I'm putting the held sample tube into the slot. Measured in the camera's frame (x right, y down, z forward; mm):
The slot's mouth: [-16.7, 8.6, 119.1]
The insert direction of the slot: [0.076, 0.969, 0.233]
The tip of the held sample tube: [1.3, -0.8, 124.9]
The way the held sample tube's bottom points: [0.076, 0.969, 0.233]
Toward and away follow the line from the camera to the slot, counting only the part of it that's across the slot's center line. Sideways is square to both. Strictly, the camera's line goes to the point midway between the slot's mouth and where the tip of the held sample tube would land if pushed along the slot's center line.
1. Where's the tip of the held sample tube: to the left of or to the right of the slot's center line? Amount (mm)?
19 mm right
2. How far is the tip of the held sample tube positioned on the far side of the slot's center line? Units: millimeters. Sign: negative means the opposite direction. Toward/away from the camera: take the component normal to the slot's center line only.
6
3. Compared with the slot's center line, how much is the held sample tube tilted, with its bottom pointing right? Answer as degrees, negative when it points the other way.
0
